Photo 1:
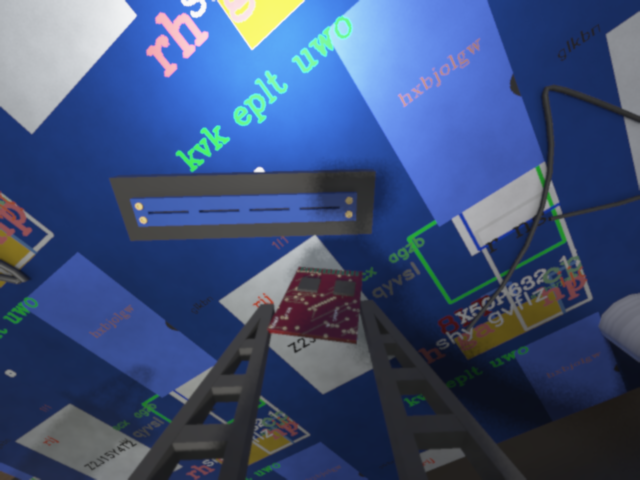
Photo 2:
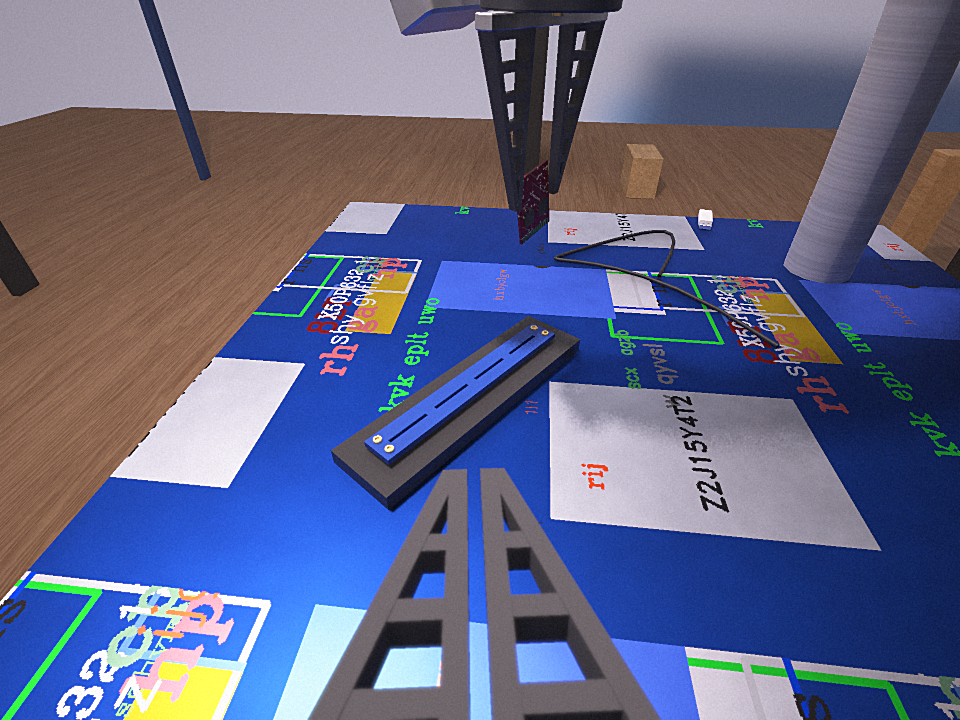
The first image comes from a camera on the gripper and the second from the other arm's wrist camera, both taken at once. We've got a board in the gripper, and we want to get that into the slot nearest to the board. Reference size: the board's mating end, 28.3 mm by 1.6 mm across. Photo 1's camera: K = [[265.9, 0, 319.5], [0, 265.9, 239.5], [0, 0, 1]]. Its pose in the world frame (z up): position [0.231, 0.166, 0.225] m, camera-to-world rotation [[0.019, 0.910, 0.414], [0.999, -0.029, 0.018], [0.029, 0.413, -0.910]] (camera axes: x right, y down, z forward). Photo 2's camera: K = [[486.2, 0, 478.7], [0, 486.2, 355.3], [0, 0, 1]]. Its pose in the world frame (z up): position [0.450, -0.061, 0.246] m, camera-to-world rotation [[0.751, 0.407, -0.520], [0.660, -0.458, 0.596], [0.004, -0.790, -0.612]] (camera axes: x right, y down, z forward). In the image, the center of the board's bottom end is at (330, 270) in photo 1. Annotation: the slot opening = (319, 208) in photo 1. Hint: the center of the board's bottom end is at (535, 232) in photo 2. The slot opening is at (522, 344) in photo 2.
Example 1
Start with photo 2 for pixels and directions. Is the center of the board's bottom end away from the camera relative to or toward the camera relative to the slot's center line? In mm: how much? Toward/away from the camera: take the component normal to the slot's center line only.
away, 0.9 mm
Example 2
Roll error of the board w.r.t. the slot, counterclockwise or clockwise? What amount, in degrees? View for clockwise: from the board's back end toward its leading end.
0 degrees
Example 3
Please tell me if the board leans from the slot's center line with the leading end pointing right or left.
right
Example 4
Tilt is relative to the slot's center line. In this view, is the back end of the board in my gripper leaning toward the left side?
Yes
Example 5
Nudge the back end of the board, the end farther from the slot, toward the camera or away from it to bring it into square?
Away from it
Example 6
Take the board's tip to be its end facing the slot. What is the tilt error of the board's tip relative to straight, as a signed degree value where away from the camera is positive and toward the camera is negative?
+11°
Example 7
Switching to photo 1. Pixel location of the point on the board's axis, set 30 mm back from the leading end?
(316, 316)
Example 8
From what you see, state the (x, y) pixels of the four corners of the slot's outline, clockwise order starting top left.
(299, 207), (339, 206), (339, 209), (299, 210)
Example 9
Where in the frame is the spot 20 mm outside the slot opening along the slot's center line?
(320, 217)
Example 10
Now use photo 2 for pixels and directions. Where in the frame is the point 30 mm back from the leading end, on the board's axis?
(532, 187)
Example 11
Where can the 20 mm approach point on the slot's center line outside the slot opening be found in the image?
(523, 320)
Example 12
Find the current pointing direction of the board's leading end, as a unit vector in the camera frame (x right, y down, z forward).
[0.13, 0.67, 0.73]
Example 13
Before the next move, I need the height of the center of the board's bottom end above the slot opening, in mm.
83.8 mm
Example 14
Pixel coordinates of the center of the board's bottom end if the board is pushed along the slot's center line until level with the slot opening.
(526, 343)
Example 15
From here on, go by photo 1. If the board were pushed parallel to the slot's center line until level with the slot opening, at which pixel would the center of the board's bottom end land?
(322, 210)
